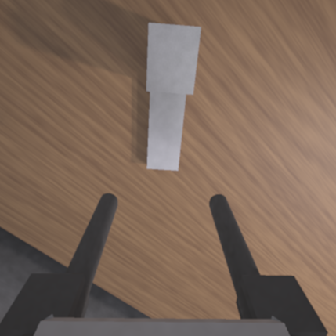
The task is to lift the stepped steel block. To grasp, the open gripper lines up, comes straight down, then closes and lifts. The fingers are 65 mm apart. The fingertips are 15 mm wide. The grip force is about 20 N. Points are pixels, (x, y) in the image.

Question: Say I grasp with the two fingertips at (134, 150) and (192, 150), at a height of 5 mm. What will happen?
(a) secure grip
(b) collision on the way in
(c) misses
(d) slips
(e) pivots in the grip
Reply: e
